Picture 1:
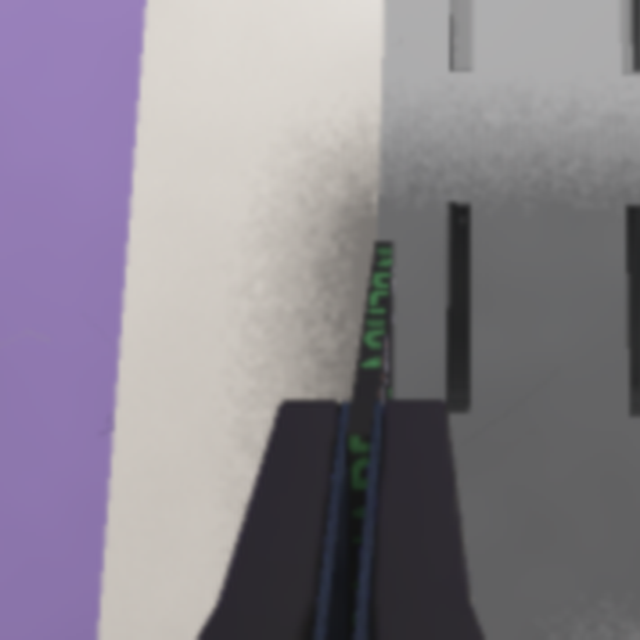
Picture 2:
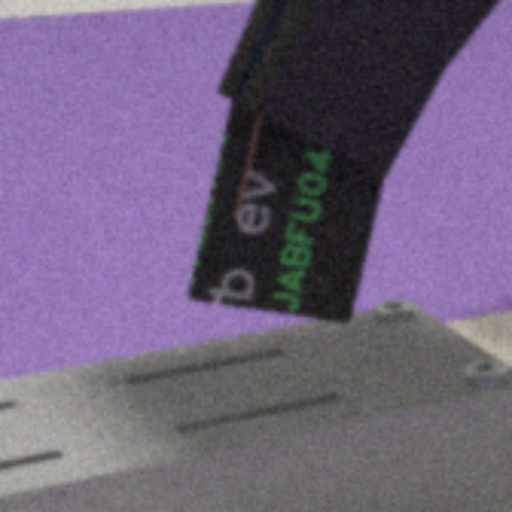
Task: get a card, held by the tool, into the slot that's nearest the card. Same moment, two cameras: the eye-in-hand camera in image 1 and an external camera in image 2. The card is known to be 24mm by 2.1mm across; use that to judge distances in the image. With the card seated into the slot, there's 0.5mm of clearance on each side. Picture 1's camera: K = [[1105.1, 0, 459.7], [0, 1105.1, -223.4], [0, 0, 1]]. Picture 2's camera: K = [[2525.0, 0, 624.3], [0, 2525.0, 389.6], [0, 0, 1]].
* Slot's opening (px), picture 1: [458, 305]
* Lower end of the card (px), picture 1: [385, 341]
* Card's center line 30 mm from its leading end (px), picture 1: [361, 550]
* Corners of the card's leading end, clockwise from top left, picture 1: [375, 239], [393, 239], [394, 441], [376, 441]
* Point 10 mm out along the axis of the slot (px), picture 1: [456, 324]
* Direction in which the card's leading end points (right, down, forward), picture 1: [0.00, -0.09, 1.00]
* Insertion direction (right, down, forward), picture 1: [0.02, 0.24, 0.97]
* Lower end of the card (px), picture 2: [269, 311]
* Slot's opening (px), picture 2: [258, 412]
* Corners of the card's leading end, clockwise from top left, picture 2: [186, 297], [344, 320], [350, 324], [192, 300]
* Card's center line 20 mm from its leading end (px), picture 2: [302, 171]
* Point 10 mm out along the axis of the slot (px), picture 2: [253, 347]
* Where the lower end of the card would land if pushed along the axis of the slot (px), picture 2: [279, 429]
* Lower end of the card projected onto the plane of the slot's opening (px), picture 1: [397, 305]
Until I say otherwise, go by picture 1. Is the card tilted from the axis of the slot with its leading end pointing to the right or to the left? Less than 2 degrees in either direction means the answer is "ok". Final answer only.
ok
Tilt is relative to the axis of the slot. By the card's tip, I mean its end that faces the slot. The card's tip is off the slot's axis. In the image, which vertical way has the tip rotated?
Up
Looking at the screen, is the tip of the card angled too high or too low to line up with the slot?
Too high
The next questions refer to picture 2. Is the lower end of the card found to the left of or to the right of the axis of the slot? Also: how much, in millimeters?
Right, 2.7 mm
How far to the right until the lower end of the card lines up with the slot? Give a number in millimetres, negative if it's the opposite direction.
-2.7
